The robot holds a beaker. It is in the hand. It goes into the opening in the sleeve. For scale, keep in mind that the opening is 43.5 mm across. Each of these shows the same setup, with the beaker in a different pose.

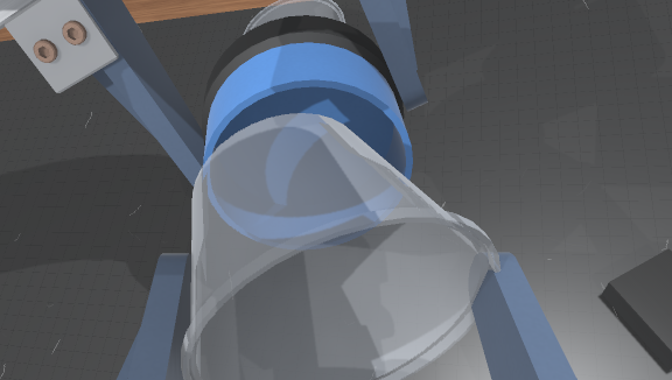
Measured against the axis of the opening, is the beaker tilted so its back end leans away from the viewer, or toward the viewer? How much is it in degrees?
6° away
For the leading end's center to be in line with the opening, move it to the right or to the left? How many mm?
6.0 mm right
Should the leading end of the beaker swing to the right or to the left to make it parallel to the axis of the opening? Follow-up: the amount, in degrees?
15° right
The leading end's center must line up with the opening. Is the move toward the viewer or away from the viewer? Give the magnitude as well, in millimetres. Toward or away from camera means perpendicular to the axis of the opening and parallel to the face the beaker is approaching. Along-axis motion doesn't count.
1.0 mm away
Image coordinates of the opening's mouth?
(307, 176)

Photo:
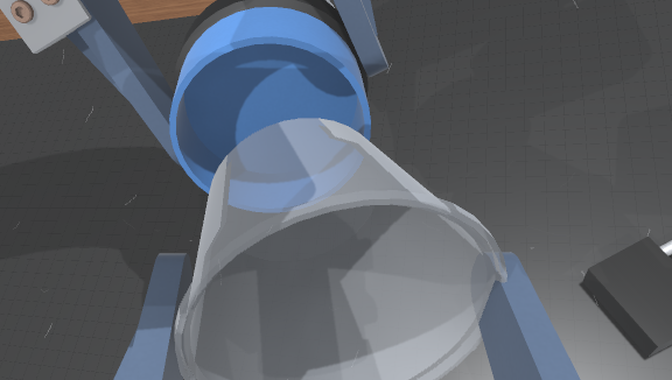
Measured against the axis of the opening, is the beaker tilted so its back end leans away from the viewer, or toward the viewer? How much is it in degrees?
0°
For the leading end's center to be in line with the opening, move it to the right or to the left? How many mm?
5.8 mm left
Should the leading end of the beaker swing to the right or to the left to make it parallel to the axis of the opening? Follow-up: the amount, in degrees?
11° right
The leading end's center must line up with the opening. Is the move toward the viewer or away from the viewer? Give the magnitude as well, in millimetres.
6.0 mm toward
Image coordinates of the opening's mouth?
(270, 135)
